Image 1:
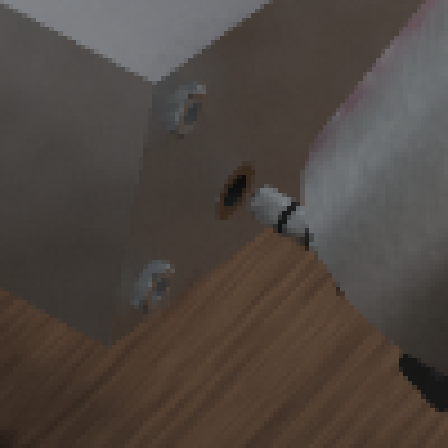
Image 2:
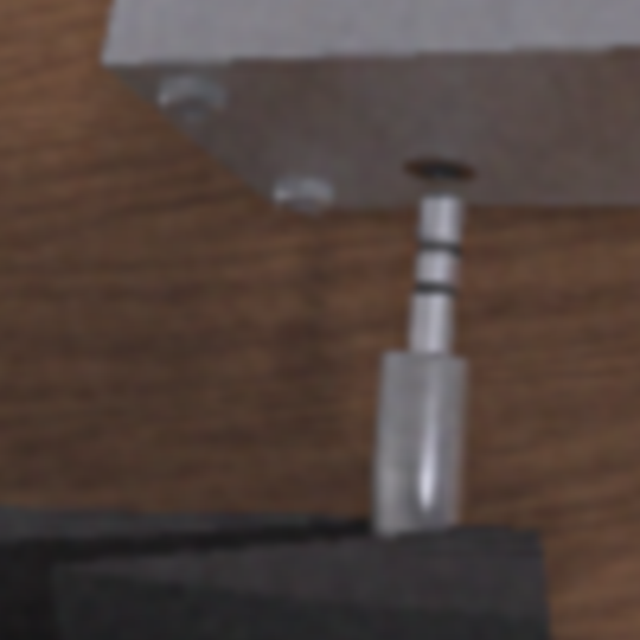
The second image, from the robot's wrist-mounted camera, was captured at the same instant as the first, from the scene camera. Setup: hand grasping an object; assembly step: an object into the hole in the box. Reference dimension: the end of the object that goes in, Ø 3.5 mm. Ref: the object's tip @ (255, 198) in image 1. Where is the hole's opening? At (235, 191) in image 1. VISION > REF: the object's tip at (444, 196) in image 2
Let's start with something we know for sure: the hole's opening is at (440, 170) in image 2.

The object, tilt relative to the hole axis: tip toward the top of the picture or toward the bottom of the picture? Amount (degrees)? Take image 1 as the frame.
3° up
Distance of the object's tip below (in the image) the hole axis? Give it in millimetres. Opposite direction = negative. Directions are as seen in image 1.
-0.3
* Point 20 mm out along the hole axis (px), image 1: (386, 271)
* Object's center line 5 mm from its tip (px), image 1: (292, 220)
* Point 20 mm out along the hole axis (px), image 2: (421, 404)
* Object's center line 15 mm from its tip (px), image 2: (428, 373)
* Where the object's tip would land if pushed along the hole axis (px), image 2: (446, 170)
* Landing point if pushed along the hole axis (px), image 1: (238, 189)
